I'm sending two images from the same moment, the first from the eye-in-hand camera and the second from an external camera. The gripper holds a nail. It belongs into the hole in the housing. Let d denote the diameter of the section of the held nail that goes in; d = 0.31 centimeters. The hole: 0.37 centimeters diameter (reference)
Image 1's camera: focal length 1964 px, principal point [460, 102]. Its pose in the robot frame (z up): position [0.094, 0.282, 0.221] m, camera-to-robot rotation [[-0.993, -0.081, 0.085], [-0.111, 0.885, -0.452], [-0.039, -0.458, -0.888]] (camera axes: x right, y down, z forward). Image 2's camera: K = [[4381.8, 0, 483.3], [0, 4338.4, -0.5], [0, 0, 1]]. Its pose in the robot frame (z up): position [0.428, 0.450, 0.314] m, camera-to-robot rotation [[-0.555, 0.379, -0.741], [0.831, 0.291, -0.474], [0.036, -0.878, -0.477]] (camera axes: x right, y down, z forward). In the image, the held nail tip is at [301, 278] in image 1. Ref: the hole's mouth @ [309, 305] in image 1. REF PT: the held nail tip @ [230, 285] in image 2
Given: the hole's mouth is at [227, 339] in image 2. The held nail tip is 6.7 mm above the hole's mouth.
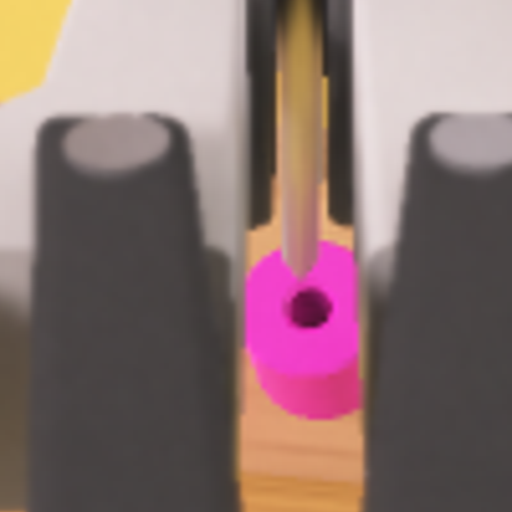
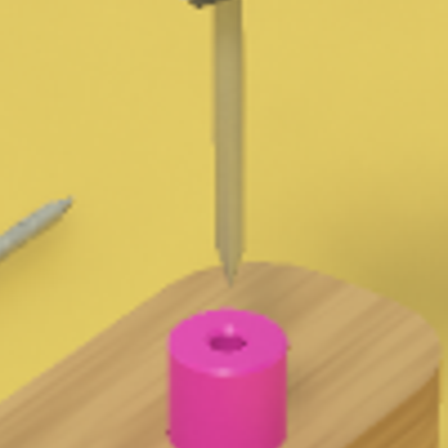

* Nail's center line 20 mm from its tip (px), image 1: [300, 154]
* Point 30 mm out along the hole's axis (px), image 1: [264, 151]
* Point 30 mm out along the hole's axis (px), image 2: [230, 89]
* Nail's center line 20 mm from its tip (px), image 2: [228, 107]
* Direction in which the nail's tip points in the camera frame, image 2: [-0.01, 0.93, 0.36]
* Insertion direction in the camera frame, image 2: [-0.04, 0.88, 0.48]
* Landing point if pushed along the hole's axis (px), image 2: [230, 339]
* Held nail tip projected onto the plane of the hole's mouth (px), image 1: [309, 308]
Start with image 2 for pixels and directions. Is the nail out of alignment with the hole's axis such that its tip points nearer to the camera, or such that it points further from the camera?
Nearer
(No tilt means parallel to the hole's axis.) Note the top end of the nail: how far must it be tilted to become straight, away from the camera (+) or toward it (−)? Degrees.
-8°
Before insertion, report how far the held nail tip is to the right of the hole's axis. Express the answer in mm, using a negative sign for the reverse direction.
0
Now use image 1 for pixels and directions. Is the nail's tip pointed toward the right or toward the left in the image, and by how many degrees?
Toward the left, 7°
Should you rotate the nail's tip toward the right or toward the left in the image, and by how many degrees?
Toward the right, 7°
